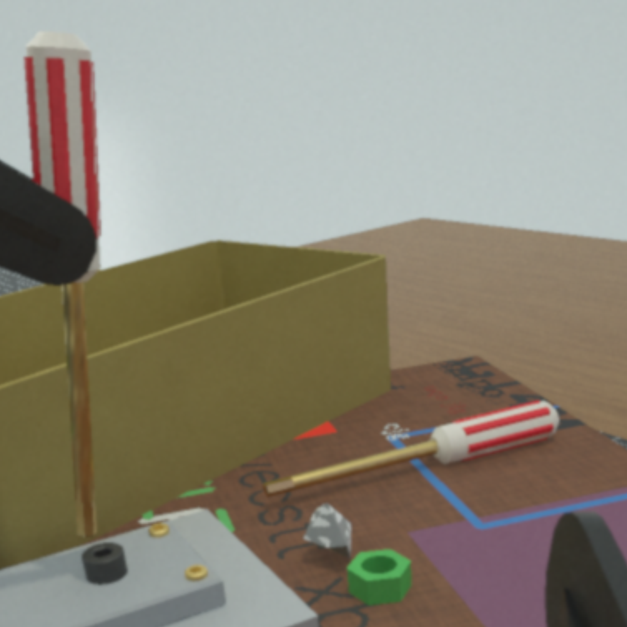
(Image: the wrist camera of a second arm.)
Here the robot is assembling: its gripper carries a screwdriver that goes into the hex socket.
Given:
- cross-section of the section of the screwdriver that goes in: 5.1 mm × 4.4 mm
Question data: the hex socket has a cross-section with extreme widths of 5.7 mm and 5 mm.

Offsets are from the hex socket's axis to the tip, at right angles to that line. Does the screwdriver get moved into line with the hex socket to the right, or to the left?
right
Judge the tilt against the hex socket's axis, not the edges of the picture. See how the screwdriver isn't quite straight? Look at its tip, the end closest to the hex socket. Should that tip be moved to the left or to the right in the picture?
Right
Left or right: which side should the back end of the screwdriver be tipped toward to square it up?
Left
